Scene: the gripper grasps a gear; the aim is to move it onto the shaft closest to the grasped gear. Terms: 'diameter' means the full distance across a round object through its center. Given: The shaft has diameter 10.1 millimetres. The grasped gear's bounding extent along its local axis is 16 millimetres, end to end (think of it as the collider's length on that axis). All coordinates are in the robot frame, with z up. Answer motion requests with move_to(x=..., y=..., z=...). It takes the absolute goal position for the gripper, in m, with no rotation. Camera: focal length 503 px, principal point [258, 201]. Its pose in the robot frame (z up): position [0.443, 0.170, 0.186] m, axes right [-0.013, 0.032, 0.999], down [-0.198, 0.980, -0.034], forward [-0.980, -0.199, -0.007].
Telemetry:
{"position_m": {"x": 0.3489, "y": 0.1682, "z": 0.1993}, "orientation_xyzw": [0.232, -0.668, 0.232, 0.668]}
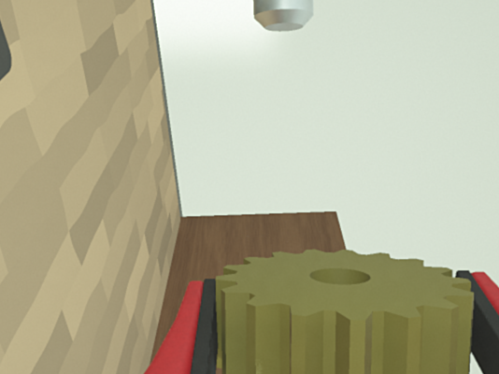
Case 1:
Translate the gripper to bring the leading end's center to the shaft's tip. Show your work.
Now at {"x": 0.3489, "y": 0.1682, "z": 0.1993}
Move by {"x": 0.0118, "y": -0.0411, "z": -0.0085}
x: 0.3489 + 0.0118 = 0.3607
y: 0.1682 - 0.0411 = 0.1271
z: 0.1993 - 0.0085 = 0.1908
Answer: move_to(x=0.3607, y=0.1271, z=0.1908)
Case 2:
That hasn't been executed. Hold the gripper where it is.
move_to(x=0.3489, y=0.1682, z=0.1993)
